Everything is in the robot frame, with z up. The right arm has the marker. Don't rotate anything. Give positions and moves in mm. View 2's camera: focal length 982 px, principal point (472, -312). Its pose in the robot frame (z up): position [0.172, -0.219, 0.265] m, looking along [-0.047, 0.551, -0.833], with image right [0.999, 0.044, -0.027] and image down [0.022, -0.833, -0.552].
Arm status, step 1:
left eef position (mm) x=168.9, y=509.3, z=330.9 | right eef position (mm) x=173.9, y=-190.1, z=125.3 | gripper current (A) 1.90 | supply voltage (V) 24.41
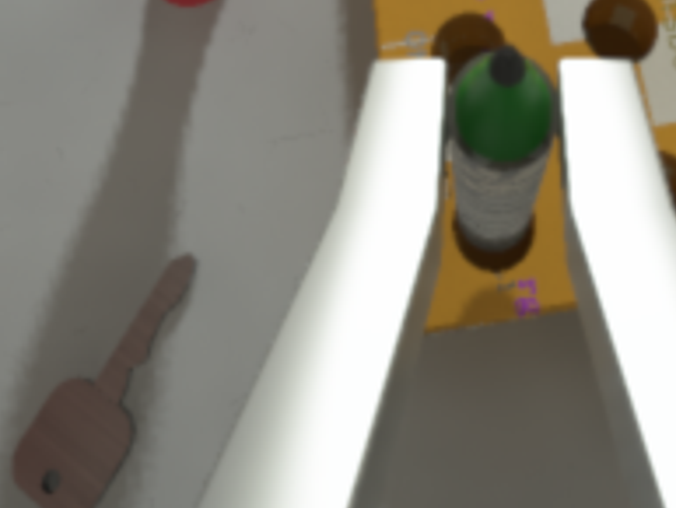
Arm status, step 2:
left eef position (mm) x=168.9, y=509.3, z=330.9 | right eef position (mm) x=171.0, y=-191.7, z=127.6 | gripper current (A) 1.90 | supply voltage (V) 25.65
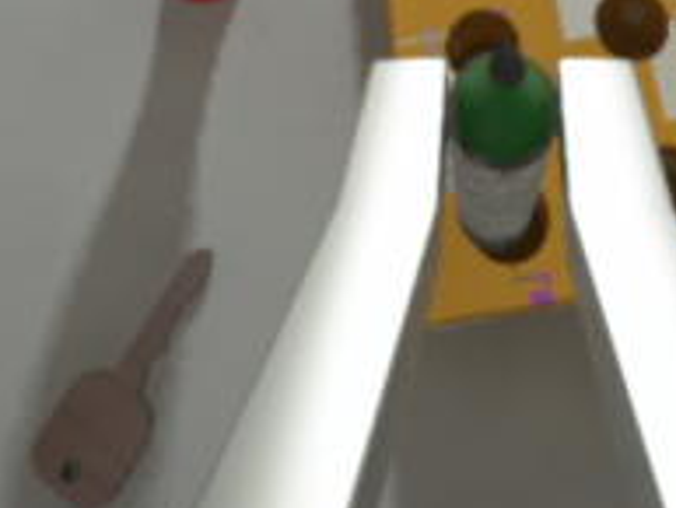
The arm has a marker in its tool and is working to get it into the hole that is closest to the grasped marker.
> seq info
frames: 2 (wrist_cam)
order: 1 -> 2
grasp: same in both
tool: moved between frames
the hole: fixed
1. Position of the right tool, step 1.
x=173.9, y=-190.1, z=125.3
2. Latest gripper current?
1.90 A
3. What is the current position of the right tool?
x=171.0, y=-191.7, z=127.6
